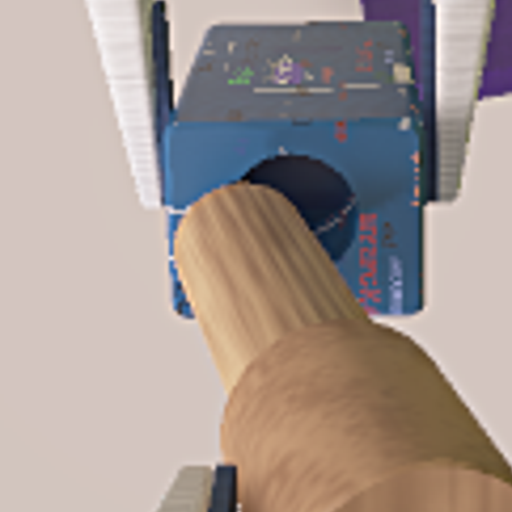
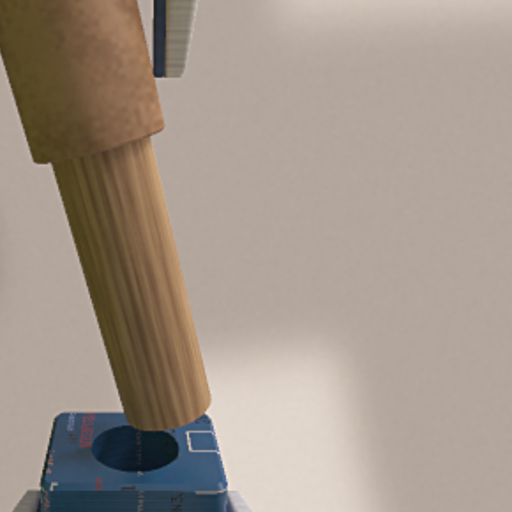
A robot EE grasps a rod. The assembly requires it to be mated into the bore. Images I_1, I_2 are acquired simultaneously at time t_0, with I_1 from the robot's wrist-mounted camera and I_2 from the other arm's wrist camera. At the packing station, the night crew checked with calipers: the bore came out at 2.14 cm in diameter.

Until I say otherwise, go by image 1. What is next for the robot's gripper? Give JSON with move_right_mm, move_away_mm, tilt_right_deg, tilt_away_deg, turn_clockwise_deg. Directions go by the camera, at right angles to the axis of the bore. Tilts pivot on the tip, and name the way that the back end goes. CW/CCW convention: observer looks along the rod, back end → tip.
{"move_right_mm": 7.5, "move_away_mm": -2.5, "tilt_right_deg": -14, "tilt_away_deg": 3, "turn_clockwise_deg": 0}
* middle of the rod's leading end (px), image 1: (240, 246)
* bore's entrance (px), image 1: (292, 216)
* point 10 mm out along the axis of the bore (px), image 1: (290, 238)
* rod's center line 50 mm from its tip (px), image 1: (312, 382)
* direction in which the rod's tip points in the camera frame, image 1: [-0.21, -0.28, 0.94]
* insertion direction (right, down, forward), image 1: [0.04, -0.30, 0.95]
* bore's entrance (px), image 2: (135, 447)
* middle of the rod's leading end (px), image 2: (168, 406)
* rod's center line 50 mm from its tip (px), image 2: (114, 203)
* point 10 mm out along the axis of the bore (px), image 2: (135, 410)
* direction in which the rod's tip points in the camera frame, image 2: [0.25, 0.90, 0.35]
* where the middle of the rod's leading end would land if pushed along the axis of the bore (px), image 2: (166, 444)
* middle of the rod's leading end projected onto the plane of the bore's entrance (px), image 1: (245, 223)
